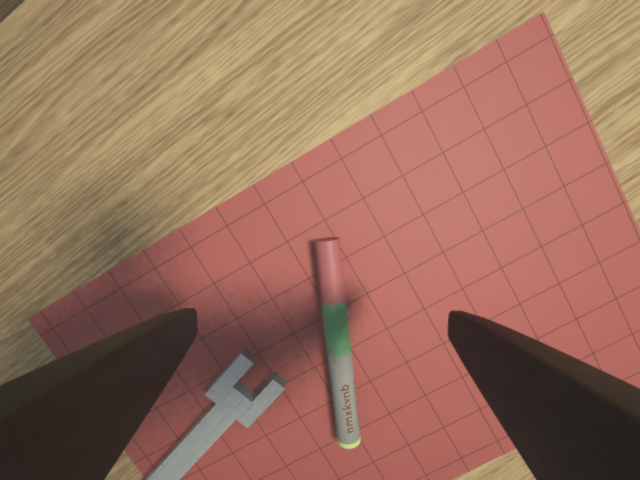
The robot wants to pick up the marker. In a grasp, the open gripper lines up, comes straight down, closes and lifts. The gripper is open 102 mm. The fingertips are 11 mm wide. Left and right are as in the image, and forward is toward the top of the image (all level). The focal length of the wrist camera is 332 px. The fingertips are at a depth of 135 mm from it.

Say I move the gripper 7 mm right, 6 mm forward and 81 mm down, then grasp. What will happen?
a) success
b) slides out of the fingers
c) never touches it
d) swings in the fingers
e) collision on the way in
a

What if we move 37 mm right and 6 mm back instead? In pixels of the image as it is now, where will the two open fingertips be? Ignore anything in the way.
(288, 336) and (538, 338)

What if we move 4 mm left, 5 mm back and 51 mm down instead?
(223, 293) and (405, 295)
